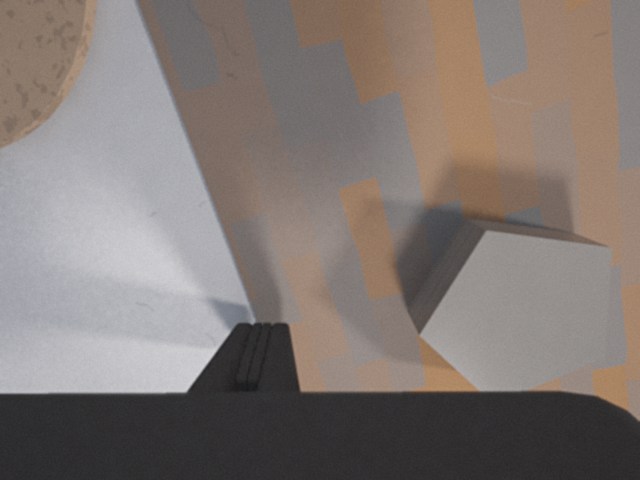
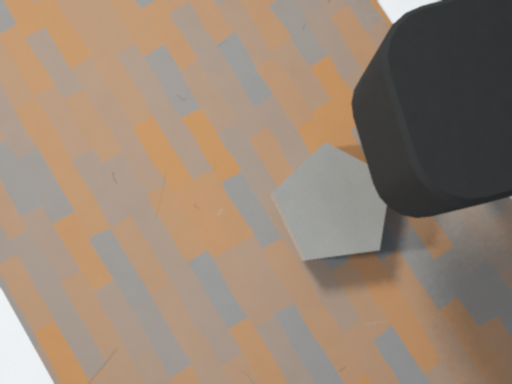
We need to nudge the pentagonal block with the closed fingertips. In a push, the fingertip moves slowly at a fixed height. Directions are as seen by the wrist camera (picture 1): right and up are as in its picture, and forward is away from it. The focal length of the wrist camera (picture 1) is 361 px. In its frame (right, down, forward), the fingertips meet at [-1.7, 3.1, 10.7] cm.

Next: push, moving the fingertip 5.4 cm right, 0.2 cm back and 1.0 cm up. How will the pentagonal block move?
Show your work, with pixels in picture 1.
The push goes from [263, 343] to [450, 312].
In picture 1, it goes mostly right.
The center of mass is at [509, 307]. Projected to the push's height, it's at [506, 303].
The push's line passes through the center of mass.
Pushing right, through the center of mass, slides it with almost no turn.
Answer: It slides along with almost no turn.
